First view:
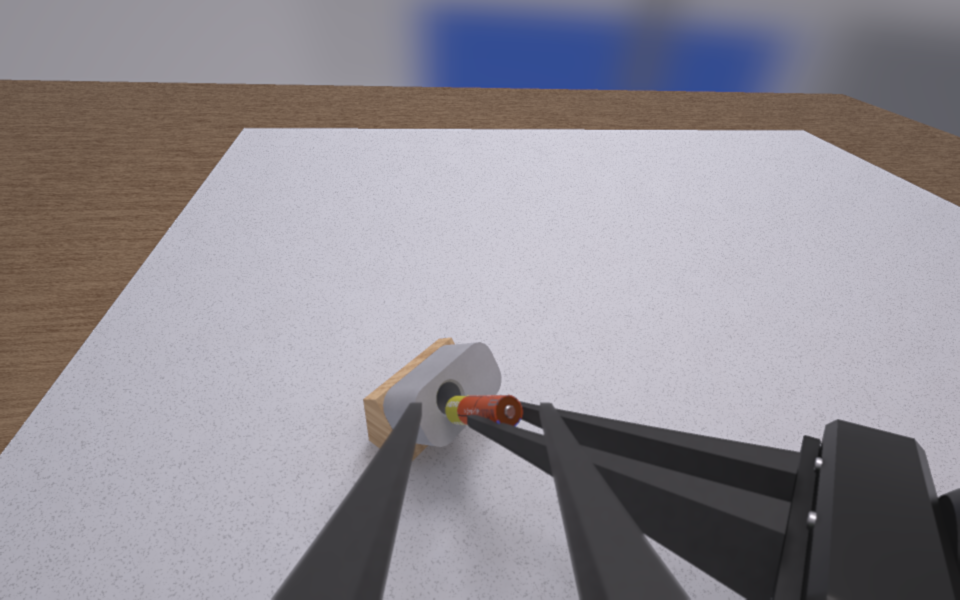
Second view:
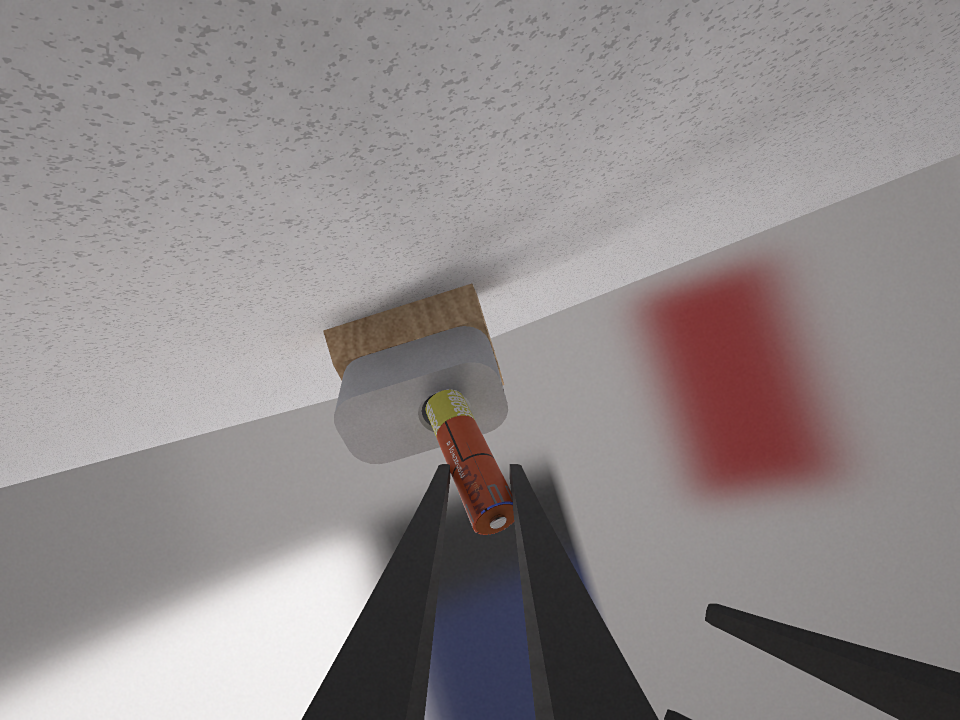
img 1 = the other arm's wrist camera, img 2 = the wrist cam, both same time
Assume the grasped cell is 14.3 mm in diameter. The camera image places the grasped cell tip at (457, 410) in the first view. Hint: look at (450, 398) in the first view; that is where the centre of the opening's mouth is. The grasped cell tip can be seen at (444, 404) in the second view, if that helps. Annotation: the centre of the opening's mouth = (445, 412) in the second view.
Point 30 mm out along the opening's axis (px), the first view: (491, 399)
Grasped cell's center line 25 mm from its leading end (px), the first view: (480, 410)
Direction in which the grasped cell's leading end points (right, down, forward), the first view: [-0.48, 0.18, 0.86]
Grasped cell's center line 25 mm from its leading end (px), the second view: (467, 455)
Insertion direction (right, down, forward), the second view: [-0.11, -0.52, 0.85]
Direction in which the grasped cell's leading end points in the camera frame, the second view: [-0.35, -0.58, 0.73]
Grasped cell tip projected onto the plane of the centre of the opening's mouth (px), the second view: (444, 399)
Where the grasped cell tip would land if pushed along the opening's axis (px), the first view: (453, 409)
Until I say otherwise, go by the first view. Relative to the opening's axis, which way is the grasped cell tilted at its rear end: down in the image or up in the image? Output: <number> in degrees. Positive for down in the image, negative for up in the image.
-1
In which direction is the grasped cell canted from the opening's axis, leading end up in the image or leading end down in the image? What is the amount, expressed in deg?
1 degree down
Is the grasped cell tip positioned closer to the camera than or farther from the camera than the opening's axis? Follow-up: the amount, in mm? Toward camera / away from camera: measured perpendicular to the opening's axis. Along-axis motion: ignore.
2.4 mm farther
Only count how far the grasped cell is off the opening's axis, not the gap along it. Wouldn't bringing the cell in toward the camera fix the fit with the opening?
Yes
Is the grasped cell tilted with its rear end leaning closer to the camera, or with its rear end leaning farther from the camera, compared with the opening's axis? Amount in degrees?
15 degrees closer
